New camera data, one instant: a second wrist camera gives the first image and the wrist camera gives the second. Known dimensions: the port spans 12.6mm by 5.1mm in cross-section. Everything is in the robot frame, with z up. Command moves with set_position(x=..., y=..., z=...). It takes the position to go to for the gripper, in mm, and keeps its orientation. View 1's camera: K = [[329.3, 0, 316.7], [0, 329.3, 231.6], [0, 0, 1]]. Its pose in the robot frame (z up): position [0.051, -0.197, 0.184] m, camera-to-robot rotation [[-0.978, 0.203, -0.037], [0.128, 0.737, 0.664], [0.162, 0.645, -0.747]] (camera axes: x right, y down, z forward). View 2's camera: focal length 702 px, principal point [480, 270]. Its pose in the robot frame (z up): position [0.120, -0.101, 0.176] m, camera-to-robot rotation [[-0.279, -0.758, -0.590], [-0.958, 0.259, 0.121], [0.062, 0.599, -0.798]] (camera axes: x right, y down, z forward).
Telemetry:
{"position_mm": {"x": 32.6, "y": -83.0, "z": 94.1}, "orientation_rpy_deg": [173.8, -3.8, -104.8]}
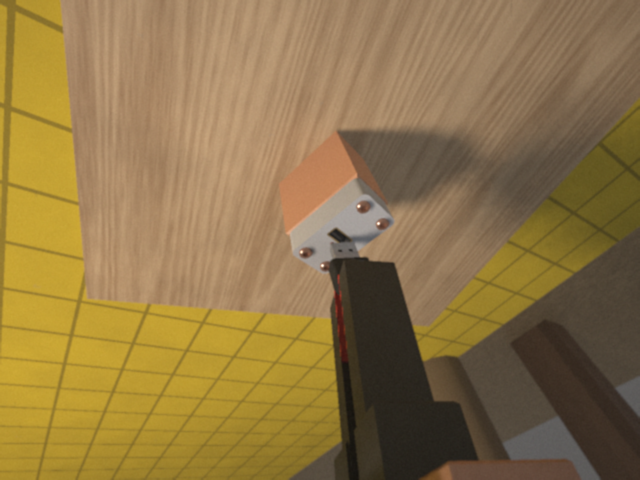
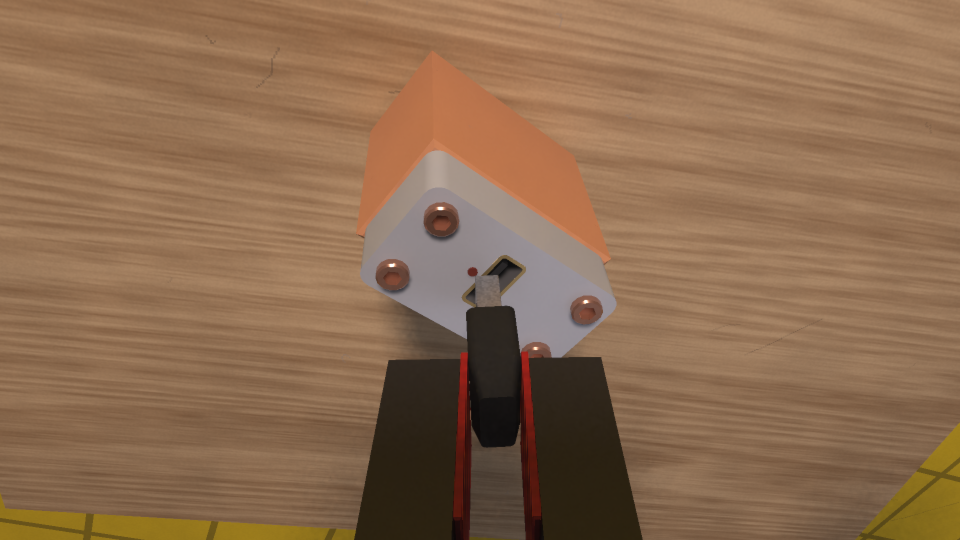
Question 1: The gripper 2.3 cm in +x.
set_position(x=55.6, y=-83.0, z=94.1)
